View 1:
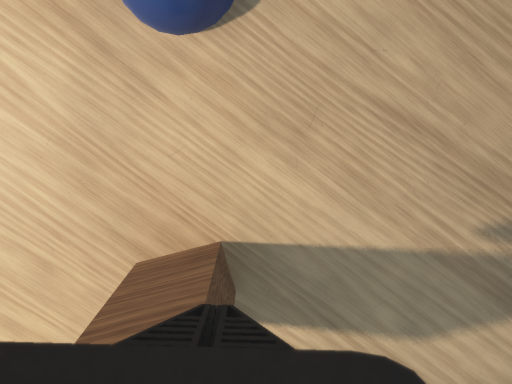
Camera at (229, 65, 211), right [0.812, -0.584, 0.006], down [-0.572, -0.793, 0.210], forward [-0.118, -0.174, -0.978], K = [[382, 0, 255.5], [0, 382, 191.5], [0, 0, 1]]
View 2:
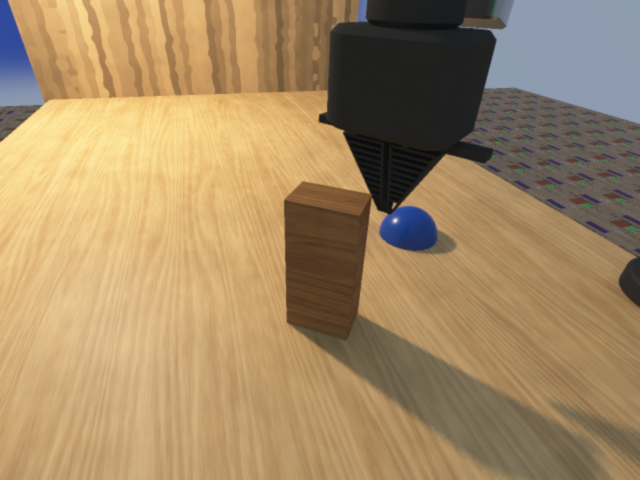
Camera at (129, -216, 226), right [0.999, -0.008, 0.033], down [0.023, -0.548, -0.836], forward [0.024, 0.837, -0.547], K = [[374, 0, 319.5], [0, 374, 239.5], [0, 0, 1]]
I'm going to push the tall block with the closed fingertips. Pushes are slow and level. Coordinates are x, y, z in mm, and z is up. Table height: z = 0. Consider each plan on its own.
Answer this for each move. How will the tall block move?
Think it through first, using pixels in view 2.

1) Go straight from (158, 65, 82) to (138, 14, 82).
Center of mass: (325, 264)
Path: (346, 200) to (323, 231)
The push is 82 mm up, and the edge of the base is 16 mm past the center of mass.
Tipping takes table friction over about 0.2, and most tables have more.
Answer: It starts to tip over.

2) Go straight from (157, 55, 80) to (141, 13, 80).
Center of mass: (325, 264)
Path: (345, 208) to (328, 235)
The push is 80 mm up, and the edge of the base is 16 mm past the center of mass.
Tipping takes table friction over about 0.2, and most tables have more.
Answer: It starts to tip over.
